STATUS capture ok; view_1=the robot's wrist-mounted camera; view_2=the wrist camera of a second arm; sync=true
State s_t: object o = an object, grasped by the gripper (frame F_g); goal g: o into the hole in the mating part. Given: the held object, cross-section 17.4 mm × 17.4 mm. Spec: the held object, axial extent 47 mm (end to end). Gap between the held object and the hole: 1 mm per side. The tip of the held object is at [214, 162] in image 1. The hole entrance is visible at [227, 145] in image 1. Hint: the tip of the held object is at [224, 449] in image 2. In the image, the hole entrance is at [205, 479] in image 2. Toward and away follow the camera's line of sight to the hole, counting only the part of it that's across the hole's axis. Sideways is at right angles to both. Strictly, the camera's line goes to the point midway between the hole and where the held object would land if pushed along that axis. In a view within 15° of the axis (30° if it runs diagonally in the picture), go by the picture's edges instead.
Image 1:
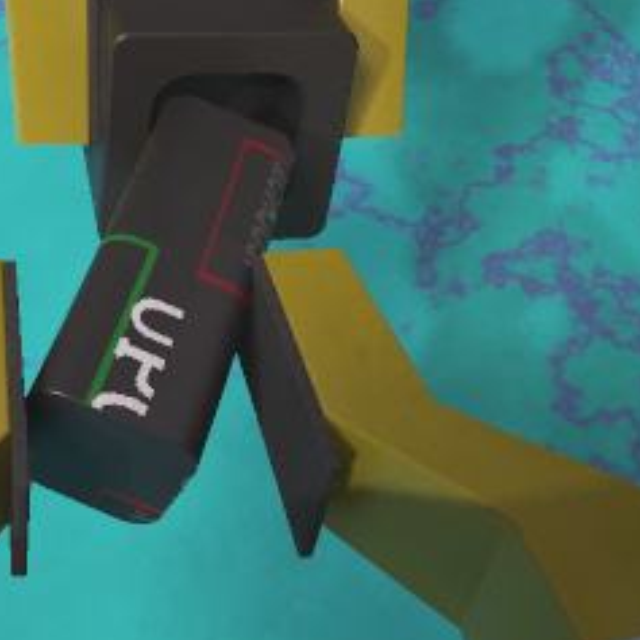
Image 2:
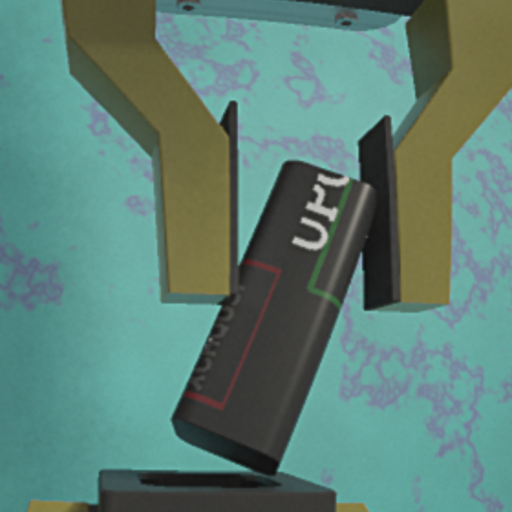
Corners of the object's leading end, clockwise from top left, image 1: [172, 85], [303, 141], [252, 232], [132, 180]
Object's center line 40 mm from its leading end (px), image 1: [117, 408]
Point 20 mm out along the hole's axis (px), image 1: [262, 235]
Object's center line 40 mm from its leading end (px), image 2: [314, 231]
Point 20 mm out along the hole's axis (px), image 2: [209, 348]
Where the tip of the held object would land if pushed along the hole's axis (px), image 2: [223, 480]
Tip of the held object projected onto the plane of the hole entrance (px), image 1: [207, 142]

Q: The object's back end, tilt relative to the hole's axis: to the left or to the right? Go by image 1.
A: Left

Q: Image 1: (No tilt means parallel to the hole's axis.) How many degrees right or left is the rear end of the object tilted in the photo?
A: 26° left.

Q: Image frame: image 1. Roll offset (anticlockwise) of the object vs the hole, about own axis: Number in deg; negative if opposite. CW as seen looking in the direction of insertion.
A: -14

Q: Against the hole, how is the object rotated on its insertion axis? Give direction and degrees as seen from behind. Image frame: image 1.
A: Clockwise 14°

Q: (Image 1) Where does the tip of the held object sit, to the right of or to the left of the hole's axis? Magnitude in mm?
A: Left, 2 mm

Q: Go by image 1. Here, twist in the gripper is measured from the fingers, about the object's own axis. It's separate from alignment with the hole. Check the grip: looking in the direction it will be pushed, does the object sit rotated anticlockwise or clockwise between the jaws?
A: It sits rotated clockwise between the jaws.

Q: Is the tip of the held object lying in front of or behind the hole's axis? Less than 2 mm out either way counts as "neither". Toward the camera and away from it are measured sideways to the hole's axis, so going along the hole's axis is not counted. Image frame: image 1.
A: neither

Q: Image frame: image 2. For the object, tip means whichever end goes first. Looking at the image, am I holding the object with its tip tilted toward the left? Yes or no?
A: Yes
